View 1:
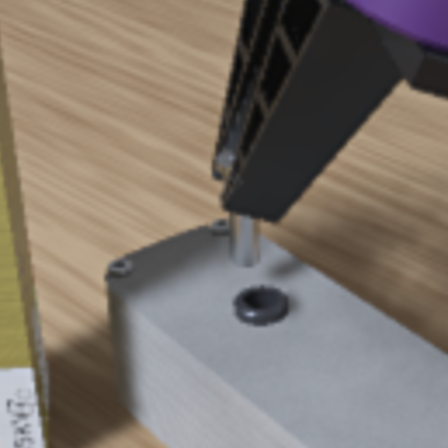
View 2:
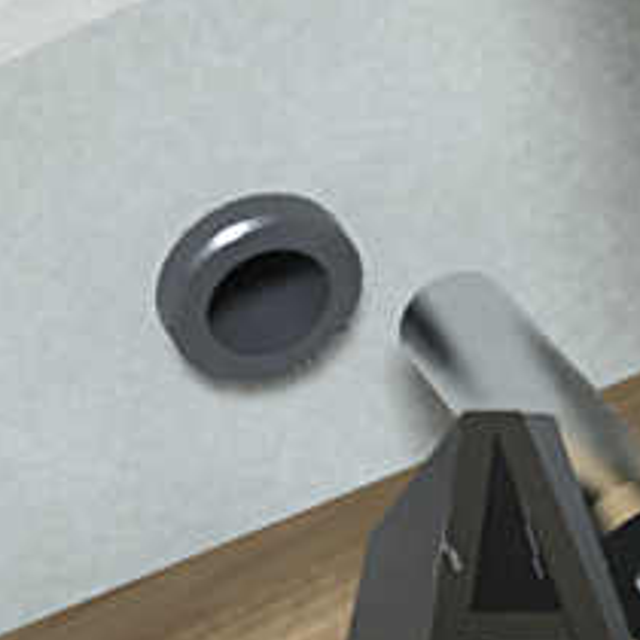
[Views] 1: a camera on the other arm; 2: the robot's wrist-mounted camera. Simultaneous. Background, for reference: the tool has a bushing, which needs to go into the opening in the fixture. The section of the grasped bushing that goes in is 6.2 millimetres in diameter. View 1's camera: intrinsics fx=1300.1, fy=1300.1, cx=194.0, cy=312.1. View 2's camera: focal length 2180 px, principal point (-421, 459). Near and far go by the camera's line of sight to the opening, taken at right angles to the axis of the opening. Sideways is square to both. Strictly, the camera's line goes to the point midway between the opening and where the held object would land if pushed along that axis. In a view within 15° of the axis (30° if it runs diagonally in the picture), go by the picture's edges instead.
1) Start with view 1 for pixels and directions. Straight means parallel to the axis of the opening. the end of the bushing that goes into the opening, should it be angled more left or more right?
left
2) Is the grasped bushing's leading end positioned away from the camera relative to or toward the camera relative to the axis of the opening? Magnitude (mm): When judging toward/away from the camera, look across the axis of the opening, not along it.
away, 8.5 mm
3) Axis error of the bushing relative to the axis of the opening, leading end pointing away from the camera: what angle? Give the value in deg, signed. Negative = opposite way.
1
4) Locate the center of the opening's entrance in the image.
(261, 299)
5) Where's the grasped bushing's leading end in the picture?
(246, 259)
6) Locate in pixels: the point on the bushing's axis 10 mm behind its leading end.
(242, 218)
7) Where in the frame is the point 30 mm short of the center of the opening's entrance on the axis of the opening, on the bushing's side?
(257, 170)
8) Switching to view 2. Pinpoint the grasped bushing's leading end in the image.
(453, 319)
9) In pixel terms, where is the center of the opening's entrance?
(268, 303)
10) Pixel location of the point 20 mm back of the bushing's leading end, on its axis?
(624, 520)
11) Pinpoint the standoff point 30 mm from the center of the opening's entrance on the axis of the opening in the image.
(492, 635)
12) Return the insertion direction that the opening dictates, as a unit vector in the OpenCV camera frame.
[-0.09, -0.58, 0.81]
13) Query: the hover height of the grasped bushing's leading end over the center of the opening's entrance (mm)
4.6 mm
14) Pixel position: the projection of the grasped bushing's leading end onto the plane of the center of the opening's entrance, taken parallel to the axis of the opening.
(420, 277)
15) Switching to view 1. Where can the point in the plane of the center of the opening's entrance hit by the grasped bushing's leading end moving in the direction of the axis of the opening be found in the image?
(246, 278)
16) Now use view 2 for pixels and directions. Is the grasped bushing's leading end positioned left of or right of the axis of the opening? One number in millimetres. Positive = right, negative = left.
7.6
